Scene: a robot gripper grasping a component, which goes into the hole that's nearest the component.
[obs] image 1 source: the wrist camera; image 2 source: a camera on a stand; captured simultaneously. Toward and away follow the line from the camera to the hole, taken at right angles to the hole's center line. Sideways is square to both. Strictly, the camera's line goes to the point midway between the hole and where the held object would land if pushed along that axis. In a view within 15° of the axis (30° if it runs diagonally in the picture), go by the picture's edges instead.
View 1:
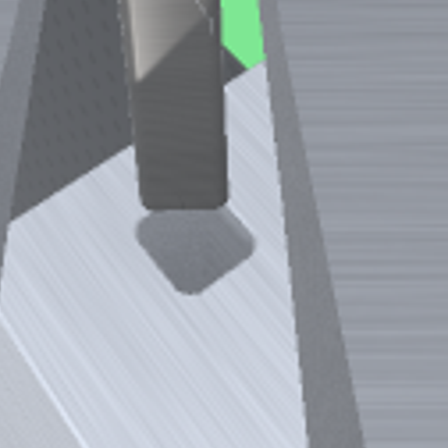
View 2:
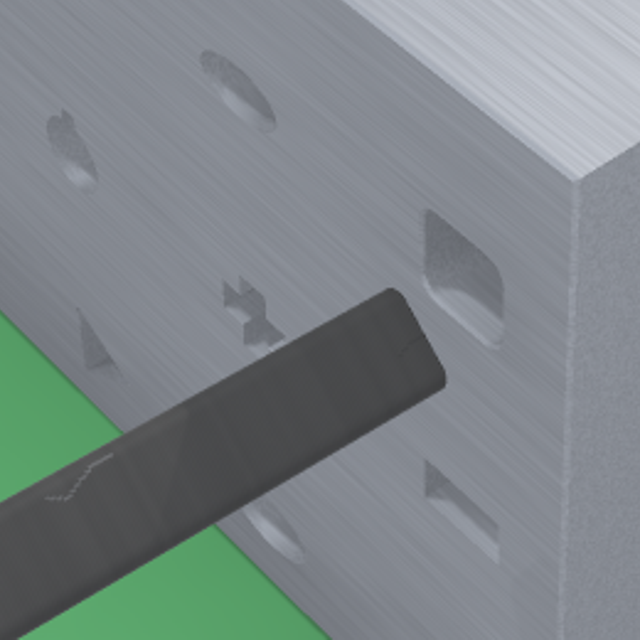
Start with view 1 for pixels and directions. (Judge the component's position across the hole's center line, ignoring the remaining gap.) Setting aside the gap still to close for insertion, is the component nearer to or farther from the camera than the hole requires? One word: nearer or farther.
farther

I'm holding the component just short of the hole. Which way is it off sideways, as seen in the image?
Left.

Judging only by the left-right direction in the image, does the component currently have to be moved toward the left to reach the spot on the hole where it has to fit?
No

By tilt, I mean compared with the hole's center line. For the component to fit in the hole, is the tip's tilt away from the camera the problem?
Yes

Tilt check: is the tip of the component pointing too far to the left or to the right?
right
